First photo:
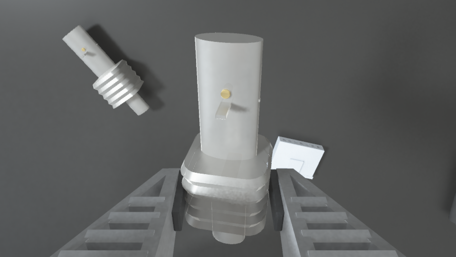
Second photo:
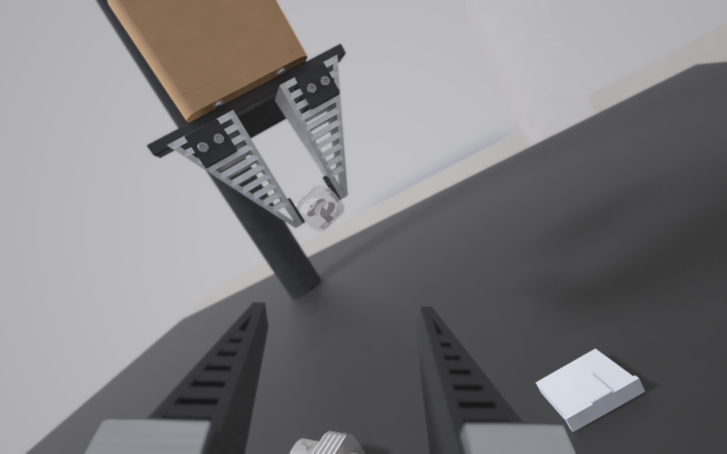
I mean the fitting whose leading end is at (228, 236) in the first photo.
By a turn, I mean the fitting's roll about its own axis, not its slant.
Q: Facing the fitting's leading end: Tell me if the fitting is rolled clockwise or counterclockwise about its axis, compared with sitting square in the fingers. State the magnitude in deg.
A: counterclockwise, 11°
